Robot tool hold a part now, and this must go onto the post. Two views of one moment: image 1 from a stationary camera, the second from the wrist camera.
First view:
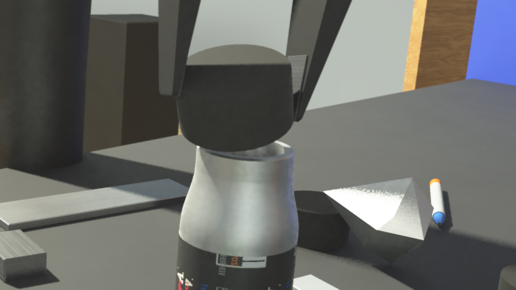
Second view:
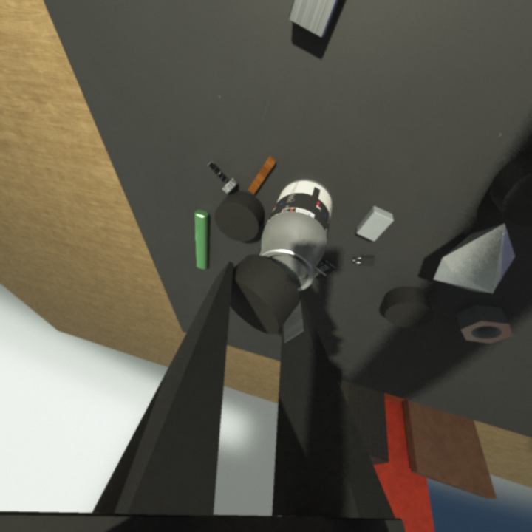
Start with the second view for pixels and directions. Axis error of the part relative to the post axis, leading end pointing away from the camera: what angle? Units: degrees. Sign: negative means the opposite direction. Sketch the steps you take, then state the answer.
Leading end at [269, 282]
20 mm back along its center line: [250, 303]
If it were straight, that would be at [260, 307]
The difference has a component of 2.2 px farther from the camera
At about 0.9 px/mm, that's 2.2 / 0.9 = 2.4 mm
Its rear end leans asin(2.4 / 20) = 7° that way, so its leading end points closer to the camera
=> -7

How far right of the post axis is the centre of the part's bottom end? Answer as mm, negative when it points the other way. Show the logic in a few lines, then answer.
Leading end at [269, 282], post at [283, 273]
Gap along the axis ≈ 11.8 mm
Pushed straight on, it lands at [274, 270]
Its miss has a component of 10.2 px left
Scale that way ≈ 1.45 px/mm
Offset = 10.2 / 1.45 = 7.0 mm
=> -7.0
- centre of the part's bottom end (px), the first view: [236, 120]
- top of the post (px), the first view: [246, 146]
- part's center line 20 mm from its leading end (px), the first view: [232, 77]
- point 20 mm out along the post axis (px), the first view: [250, 99]
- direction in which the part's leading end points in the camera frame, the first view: [0.07, 0.83, 0.55]
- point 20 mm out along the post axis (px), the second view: [276, 295]
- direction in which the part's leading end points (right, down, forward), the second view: [0.60, -0.61, 0.52]
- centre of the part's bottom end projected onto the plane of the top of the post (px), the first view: [234, 148]
